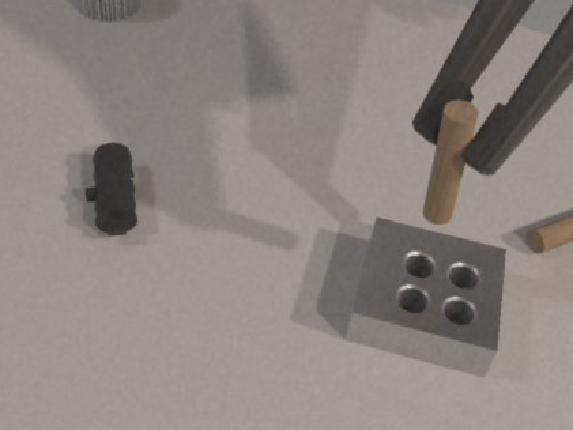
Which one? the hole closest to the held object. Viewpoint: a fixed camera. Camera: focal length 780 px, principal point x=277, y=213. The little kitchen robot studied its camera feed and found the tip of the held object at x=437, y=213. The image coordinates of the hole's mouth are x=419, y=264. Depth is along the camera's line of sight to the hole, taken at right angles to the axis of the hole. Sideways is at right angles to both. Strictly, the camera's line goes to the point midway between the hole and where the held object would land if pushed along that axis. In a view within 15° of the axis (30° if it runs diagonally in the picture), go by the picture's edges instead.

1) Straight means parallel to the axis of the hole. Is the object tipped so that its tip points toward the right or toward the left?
Its tip points toward the right.
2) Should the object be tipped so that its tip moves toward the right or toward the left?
Its tip should move toward the left.
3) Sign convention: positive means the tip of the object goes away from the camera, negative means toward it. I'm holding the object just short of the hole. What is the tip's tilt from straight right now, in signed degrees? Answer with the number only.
3.4
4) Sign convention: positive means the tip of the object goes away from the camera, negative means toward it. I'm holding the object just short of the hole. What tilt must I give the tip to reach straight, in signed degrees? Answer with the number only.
-3.4
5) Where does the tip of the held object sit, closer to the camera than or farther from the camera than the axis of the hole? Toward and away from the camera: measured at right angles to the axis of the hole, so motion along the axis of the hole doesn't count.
farther
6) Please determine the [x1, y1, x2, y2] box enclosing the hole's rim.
[405, 253, 434, 276]
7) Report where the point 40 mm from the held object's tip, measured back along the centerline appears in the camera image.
x=460, y=115
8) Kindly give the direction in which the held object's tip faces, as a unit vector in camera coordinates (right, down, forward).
[0.00, 0.66, 0.76]
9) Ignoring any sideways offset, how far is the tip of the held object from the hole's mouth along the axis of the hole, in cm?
2.09 cm
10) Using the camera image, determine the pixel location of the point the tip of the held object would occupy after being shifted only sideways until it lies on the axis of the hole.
x=434, y=221
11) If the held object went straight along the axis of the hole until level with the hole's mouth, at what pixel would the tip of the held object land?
x=422, y=256
